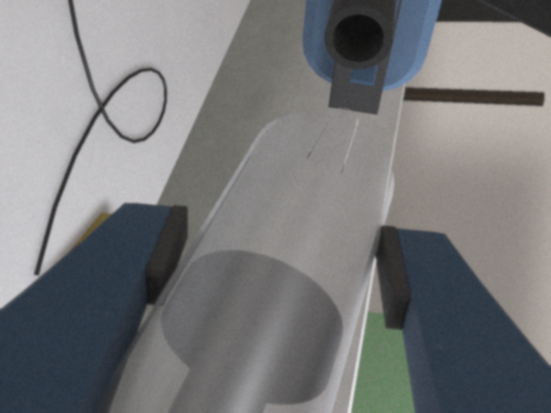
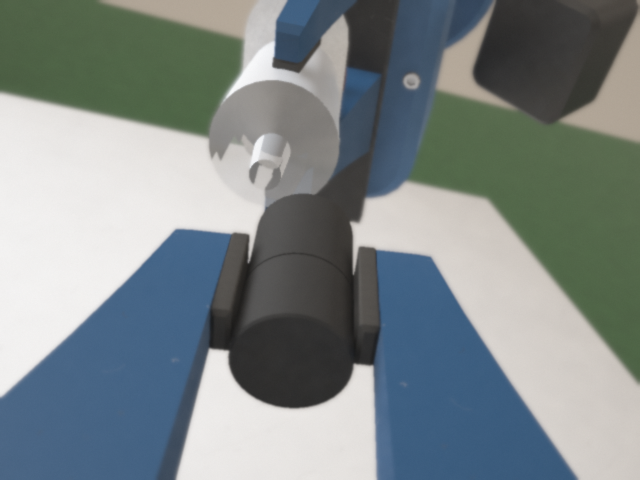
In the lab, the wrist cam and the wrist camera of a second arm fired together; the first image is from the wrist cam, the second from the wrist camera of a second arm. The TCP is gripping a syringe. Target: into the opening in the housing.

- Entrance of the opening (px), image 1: x=358, y=38
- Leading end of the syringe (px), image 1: x=344, y=120
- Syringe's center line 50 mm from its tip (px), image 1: x=235, y=369
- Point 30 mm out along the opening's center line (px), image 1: x=341, y=136
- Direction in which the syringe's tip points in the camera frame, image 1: [0.32, -0.64, 0.70]
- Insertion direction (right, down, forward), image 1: [0.18, -0.67, 0.72]
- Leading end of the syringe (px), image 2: x=264, y=175
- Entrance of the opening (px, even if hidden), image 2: x=304, y=236
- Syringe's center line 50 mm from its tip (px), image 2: x=287, y=101
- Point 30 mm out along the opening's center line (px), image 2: x=315, y=141
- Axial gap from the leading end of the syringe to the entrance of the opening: 16.0 mm
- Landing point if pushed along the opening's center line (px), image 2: x=251, y=230
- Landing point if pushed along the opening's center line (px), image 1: x=352, y=72
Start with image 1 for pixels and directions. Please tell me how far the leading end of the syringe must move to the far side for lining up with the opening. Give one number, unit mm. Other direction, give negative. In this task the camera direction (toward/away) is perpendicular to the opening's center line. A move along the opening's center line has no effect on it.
-6.8
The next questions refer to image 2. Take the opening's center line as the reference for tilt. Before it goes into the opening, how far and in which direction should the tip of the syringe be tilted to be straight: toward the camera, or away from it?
7.9° away from the camera
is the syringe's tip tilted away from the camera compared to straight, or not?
no
